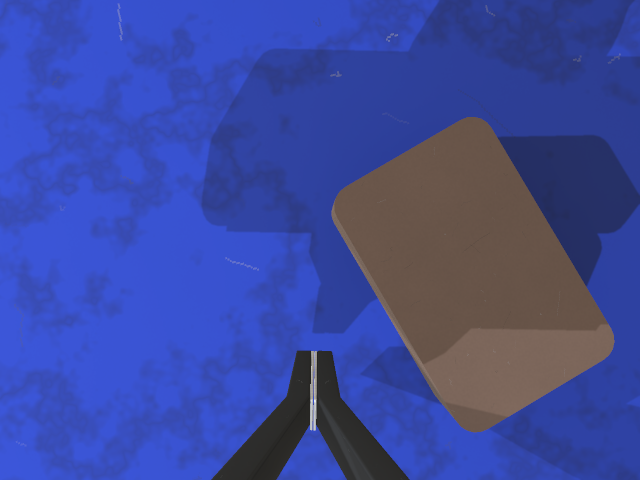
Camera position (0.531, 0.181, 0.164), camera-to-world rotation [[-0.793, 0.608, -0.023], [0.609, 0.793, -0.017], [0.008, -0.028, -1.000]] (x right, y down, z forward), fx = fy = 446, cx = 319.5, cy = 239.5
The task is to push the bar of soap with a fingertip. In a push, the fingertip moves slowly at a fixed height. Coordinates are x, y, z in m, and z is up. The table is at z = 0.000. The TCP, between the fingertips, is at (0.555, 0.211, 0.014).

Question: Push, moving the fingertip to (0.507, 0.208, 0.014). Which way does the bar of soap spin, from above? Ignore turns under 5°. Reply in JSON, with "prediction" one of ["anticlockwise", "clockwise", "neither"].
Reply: {"prediction": "clockwise"}

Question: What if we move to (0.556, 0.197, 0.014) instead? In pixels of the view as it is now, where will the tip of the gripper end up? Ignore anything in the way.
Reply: (287, 334)

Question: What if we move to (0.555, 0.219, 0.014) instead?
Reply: (328, 384)

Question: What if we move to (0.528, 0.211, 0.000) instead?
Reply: (372, 310)
